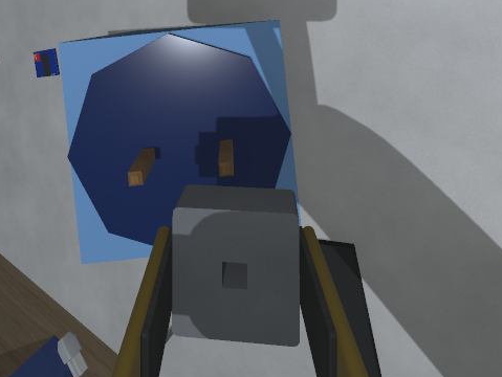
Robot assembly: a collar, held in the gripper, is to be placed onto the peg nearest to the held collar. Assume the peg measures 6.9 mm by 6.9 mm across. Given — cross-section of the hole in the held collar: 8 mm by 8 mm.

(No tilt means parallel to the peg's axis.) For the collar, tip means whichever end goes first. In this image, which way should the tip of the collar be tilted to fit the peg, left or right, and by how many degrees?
Left, 6 degrees

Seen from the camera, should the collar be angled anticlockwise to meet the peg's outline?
Yes

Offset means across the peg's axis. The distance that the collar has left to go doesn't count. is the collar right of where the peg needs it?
yes

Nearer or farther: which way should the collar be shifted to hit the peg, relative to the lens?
Nearer

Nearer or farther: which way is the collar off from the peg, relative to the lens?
Farther
